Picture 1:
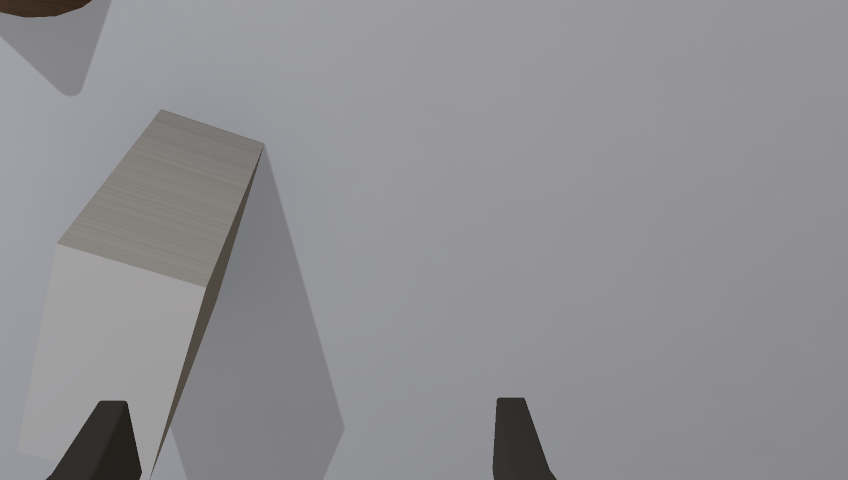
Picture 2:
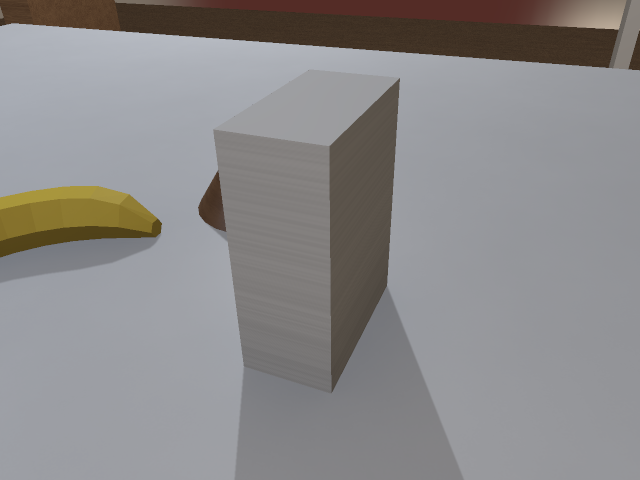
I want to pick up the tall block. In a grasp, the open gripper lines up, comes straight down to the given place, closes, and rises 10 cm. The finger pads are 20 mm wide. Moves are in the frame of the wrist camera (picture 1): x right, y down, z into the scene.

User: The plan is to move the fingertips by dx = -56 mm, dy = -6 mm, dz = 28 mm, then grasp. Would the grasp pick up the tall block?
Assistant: No
